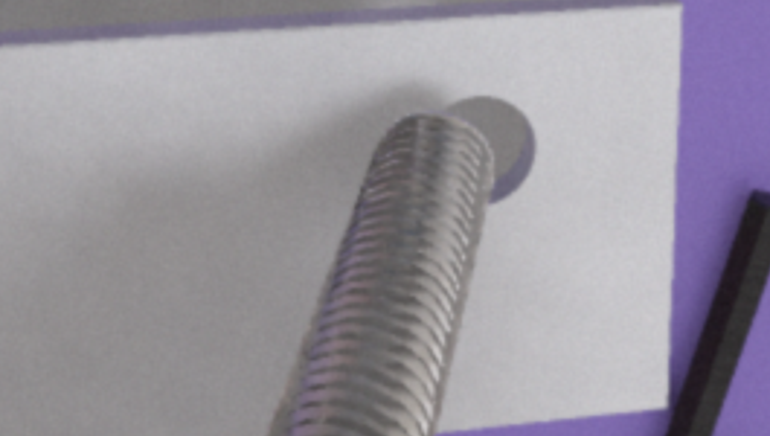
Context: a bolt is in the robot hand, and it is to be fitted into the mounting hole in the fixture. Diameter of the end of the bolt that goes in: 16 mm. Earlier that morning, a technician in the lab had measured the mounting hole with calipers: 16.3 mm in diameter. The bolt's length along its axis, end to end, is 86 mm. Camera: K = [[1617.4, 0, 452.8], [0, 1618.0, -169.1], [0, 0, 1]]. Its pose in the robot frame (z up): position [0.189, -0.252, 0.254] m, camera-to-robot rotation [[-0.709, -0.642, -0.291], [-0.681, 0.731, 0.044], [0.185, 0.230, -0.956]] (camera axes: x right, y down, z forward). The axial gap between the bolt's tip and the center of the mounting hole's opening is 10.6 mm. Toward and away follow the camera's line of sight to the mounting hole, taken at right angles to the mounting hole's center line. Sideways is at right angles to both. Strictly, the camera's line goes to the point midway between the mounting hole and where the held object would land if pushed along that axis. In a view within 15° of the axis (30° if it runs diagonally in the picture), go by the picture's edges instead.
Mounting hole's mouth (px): (477, 152)
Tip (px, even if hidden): (435, 162)
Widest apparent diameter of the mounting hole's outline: 120 px
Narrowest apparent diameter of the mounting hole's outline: 108 px
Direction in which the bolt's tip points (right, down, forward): [0.15, -0.33, 0.93]
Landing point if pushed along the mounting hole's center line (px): (421, 129)
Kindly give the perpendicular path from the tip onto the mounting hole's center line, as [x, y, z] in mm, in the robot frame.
[-8.3, -2.5, 0.0]
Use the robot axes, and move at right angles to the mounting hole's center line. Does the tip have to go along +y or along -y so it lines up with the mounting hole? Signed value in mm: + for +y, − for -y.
-2
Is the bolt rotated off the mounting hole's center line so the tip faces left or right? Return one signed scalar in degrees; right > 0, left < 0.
+19.9
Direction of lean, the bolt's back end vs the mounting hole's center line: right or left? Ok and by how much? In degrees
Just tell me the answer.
Left, 19.9 degrees
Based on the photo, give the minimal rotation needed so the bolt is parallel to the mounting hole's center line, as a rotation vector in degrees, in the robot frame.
[17, -10, 0]
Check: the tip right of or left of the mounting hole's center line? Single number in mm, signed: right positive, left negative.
-6
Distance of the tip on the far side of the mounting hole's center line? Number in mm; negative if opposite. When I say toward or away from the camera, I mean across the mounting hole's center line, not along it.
-7
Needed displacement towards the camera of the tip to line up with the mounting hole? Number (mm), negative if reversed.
-7
